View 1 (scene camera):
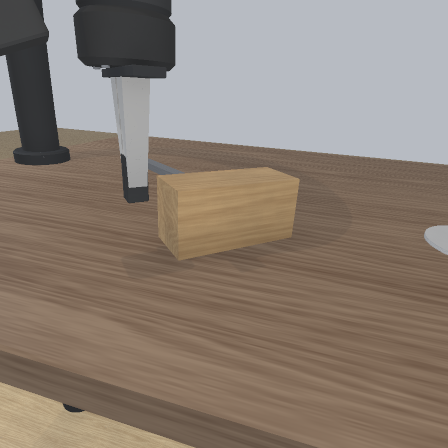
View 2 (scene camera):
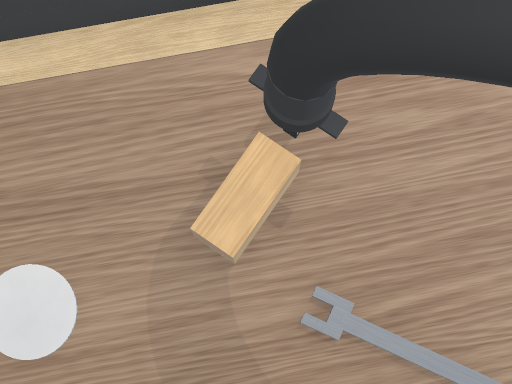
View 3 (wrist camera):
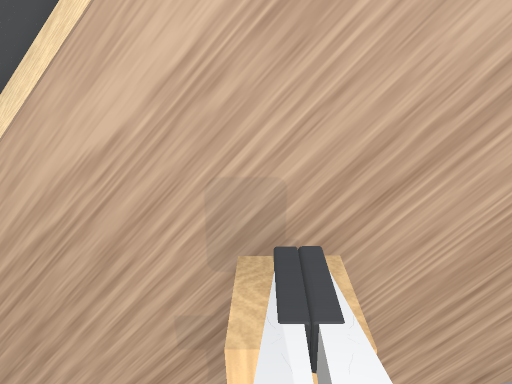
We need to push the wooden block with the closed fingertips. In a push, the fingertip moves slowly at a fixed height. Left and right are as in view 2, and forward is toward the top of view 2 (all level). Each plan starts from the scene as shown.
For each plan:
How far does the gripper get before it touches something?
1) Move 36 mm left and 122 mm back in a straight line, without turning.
About 19 mm
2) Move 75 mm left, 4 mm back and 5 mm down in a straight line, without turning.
About 30 mm
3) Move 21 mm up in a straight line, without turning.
All the way
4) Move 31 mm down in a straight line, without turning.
All the way
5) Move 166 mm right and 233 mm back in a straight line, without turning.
All the way
